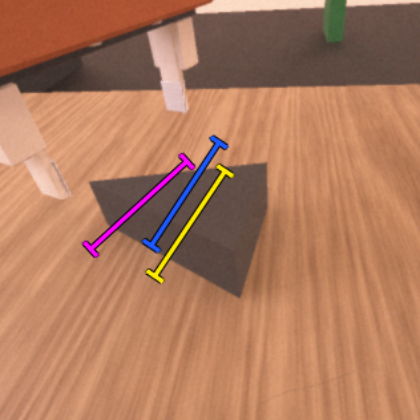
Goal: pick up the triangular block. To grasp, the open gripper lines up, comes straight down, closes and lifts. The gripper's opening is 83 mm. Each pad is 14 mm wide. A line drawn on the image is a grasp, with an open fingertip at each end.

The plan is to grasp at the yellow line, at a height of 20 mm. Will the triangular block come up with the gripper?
Yes.
